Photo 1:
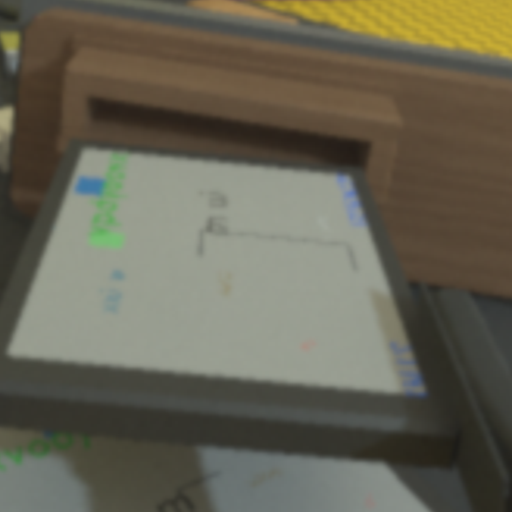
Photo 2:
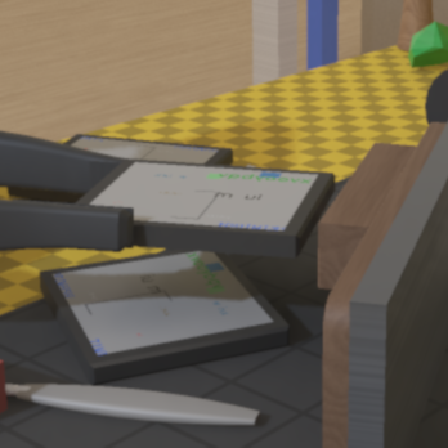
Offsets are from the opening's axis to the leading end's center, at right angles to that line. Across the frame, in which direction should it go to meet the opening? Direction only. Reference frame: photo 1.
right
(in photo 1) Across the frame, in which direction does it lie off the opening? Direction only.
left
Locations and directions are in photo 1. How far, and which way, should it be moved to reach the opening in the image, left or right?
1 mm right
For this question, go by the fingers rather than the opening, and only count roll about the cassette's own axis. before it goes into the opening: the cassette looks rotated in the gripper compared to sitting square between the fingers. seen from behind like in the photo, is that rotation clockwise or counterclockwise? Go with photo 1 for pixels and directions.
clockwise
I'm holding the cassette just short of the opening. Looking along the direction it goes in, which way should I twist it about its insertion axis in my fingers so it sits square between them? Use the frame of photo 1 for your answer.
Counterclockwise
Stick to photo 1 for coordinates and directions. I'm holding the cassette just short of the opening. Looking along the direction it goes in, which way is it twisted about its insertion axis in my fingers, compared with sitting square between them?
Clockwise
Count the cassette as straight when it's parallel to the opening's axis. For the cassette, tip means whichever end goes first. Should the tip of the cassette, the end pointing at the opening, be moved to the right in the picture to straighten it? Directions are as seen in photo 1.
Yes
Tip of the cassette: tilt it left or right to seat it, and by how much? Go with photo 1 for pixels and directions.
Right by 4°
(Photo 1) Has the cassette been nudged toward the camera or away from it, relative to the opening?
Away from it
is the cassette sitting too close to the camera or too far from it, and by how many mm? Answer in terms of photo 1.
too far from the camera, 2 mm
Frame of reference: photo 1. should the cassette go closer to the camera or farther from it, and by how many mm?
closer to the camera, 2 mm
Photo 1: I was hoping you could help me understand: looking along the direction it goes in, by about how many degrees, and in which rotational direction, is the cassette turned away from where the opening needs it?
2° counterclockwise
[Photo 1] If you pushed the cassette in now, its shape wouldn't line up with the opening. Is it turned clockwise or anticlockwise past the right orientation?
It's turned anticlockwise past it.
